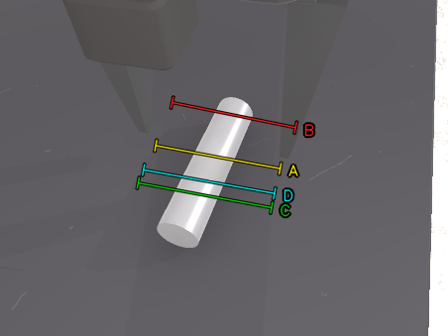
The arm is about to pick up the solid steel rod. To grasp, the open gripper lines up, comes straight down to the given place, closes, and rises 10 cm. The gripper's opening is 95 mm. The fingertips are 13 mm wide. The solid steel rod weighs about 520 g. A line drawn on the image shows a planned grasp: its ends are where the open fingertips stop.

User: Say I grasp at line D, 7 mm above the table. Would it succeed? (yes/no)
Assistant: yes
